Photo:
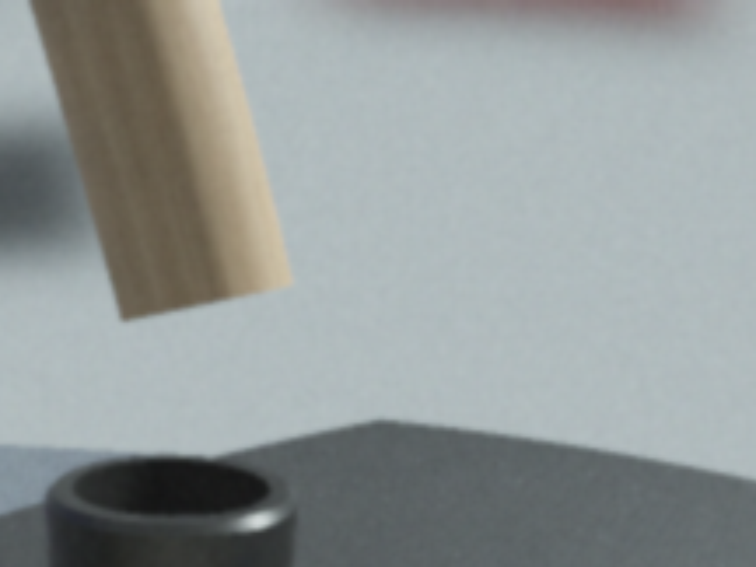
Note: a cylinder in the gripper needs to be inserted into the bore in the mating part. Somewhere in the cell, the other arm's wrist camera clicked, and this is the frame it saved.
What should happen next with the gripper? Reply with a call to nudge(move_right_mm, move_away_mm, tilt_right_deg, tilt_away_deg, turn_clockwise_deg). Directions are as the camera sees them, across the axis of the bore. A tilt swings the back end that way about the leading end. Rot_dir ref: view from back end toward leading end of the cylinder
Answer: nudge(-1.5, -0.3, 14, -5, 0)

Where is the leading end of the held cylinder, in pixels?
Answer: (206, 301)

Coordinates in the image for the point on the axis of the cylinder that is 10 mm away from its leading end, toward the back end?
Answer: (148, 86)

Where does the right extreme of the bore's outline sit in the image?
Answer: (270, 487)

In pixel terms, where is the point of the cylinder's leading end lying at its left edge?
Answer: (121, 321)

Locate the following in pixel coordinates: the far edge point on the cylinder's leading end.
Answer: (207, 298)

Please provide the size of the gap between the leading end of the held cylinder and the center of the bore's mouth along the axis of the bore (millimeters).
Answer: 9 mm

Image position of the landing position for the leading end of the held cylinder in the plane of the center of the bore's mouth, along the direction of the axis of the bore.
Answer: (203, 483)

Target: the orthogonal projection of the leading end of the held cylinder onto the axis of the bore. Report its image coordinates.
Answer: (172, 301)
